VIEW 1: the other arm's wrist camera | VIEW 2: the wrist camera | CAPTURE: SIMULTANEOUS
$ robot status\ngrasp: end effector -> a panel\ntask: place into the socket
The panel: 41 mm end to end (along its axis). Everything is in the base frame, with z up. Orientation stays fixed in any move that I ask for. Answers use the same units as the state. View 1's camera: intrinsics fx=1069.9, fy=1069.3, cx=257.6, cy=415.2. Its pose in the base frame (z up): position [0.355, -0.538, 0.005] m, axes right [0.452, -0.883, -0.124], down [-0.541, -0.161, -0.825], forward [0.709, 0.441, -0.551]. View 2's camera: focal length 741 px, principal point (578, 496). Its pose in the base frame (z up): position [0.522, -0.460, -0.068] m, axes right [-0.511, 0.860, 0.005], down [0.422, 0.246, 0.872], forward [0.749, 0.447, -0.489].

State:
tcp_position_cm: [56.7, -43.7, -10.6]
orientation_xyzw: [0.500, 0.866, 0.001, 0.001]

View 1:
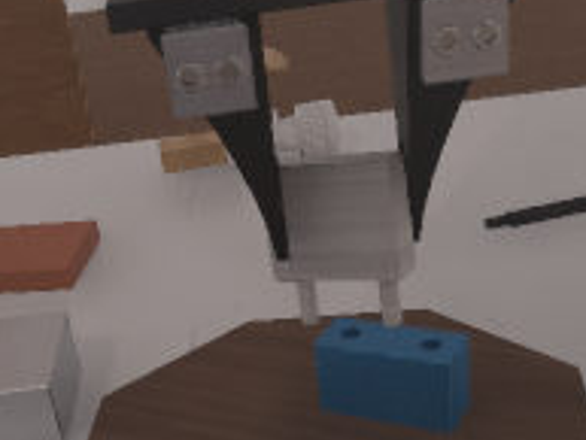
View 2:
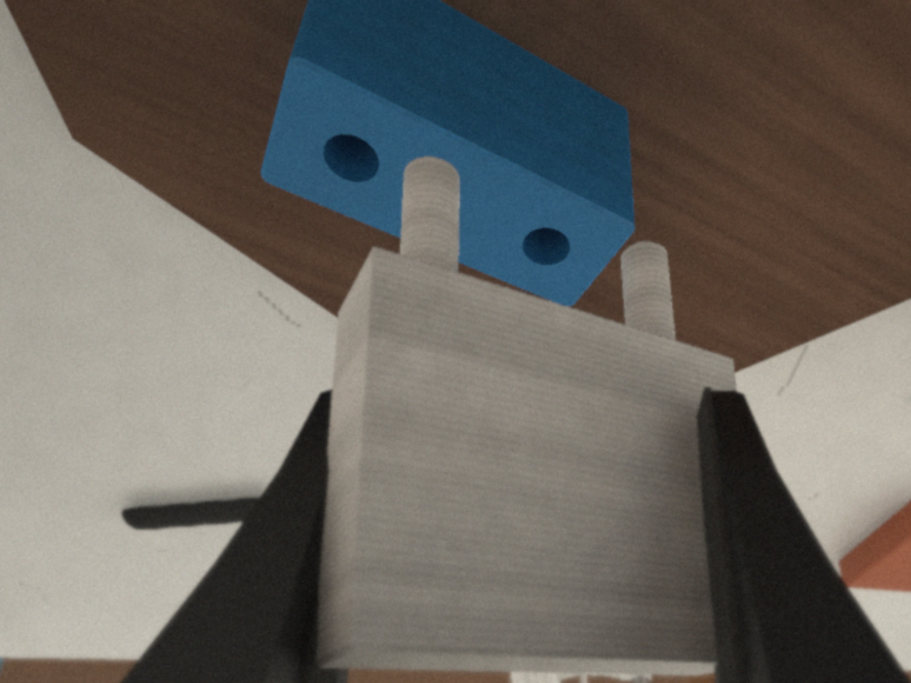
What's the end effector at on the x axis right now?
56.7
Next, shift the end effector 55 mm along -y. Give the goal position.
[56.7, -49.2, -10.6]
